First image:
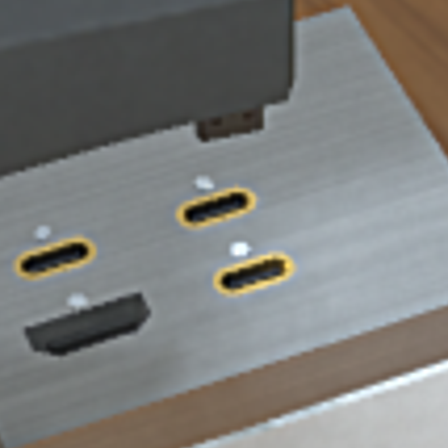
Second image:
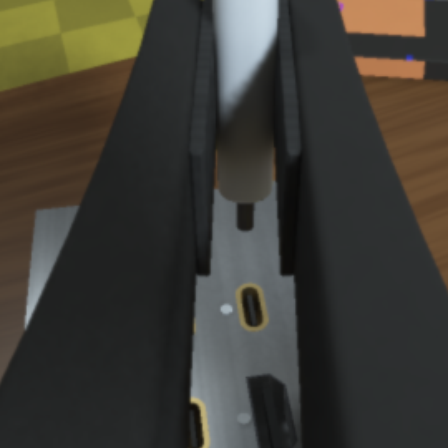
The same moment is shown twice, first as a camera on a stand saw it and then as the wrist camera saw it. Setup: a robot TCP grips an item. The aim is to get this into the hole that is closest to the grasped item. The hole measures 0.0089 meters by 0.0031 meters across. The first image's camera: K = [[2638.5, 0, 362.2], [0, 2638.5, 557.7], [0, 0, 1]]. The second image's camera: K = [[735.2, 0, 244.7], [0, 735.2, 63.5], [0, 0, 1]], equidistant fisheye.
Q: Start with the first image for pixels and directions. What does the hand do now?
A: Tilt the item's upper end 3 deg away from the camera, pivoting on its lower end. Roll it 8 deg counterclockwise, as seen from its upper end. Move the item 2 mm right and 1 mm away from the camera. Then guide it straight in.
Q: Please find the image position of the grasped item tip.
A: [229, 130]
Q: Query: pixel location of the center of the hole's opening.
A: [254, 274]
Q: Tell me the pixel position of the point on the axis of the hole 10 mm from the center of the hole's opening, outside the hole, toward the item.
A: [252, 219]
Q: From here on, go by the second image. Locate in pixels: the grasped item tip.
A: [245, 211]
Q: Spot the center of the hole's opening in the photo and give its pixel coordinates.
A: [251, 306]
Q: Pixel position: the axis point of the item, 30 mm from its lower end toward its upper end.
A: [245, 34]
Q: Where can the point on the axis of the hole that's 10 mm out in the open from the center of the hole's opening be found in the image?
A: [248, 269]
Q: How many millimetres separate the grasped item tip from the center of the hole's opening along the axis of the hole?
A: 26 mm
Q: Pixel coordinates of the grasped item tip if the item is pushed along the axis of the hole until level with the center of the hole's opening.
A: [253, 318]
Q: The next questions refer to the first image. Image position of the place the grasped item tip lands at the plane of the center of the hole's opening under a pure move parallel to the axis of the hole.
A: [234, 280]
